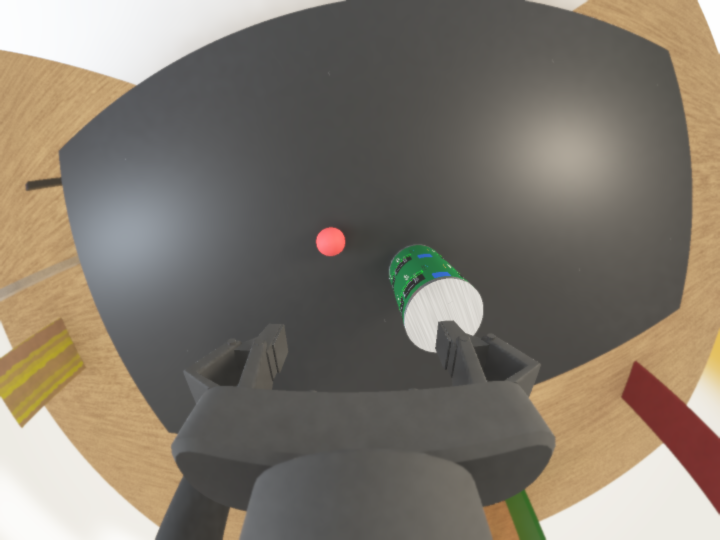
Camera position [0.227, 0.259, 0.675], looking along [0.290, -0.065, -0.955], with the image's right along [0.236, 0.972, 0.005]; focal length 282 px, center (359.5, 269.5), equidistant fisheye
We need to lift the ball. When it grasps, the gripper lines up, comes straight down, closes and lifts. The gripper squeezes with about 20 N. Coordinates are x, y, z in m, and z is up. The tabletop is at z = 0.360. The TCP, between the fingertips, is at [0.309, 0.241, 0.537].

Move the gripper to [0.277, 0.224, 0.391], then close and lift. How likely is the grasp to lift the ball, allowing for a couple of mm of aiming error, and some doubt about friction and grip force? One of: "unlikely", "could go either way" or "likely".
unlikely
